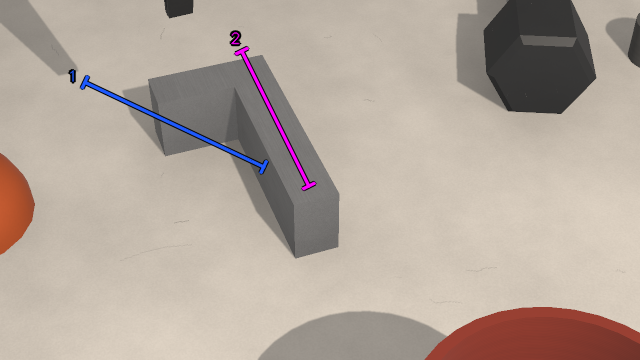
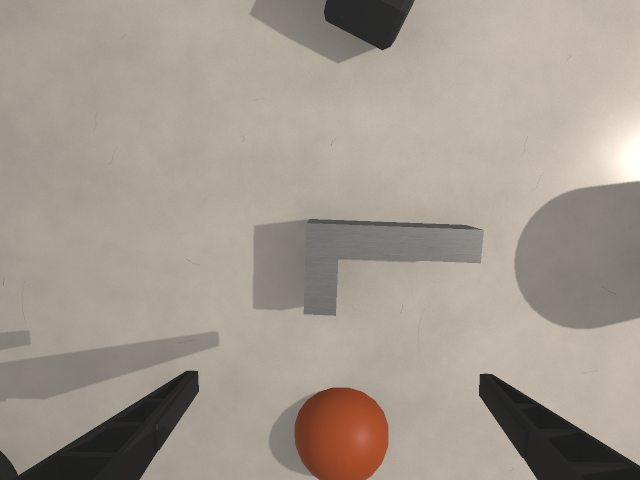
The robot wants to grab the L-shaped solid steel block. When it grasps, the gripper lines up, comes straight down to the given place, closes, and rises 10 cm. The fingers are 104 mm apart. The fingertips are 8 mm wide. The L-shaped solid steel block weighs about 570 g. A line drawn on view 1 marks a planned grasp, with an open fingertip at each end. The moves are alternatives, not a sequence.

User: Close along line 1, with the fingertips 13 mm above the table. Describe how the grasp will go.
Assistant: A finger hits the L-shaped solid steel block on the way in.

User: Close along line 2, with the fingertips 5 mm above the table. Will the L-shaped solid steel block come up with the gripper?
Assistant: No.
